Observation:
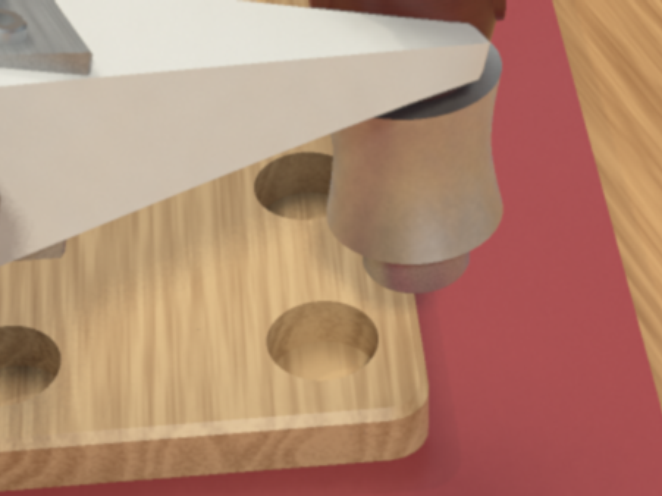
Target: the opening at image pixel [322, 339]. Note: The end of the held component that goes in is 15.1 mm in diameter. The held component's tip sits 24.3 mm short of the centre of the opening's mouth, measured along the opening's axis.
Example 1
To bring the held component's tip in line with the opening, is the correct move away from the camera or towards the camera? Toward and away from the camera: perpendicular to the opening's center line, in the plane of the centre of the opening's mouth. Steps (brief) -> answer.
Lower end at [416, 261], opening at [322, 339]
Gap along the axis ≈ 24.3 mm
Pushed straight in, it lands at [416, 381]
Its miss has a component of 43.8 px towards the camera
Scale that way ≈ 4.75 px/mm
Offset = 43.8 / 4.75 = 9.2 mm
Final answer: Away
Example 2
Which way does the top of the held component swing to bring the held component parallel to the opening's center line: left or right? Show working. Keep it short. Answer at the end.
Lower end at [416, 261]
30 mm back along its center line: [409, 80]
If it were straight, that would be at [415, 92]
The difference has a component of 6.2 px left
At about 7.7 px/mm, that's 6.2 / 7.7 = 0.8 mm
Its top leans asin(0.8 / 30) = 2° that way, so its lower end points right
Final answer: Right
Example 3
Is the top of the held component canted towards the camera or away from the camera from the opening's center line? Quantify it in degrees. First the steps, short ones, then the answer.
If it were straight, the held component would be seen about 47° from end-on
It's seen about 52° from end-on
Its top leans 52 - 47 = 5° away from the camera, so its lower end points towards the camera
Final answer: 5° away
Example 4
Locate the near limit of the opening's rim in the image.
[322, 380]
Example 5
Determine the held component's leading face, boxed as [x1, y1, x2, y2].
[365, 231, 467, 293]
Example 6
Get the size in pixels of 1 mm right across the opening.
6.6
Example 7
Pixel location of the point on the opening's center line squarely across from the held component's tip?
[316, 220]
